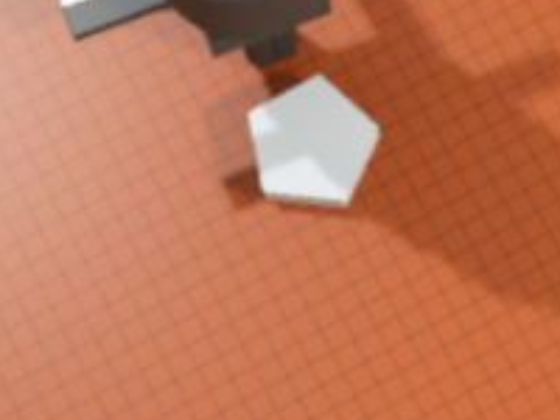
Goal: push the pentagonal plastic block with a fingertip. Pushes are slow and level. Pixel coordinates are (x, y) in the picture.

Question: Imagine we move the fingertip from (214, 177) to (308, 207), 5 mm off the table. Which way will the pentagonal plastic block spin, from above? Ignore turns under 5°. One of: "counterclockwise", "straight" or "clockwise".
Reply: counterclockwise

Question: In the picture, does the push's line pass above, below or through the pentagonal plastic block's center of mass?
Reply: Below it

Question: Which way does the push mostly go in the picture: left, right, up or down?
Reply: right
